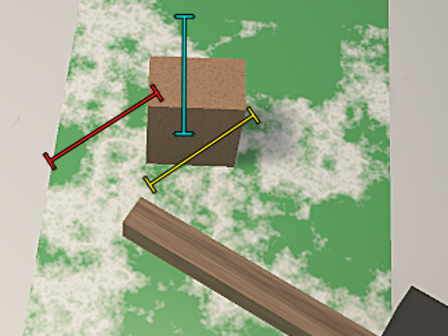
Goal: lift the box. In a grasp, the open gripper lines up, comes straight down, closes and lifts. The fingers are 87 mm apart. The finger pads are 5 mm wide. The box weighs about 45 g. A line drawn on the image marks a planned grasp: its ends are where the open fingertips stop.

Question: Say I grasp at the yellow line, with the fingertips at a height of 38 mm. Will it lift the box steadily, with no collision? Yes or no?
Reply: No
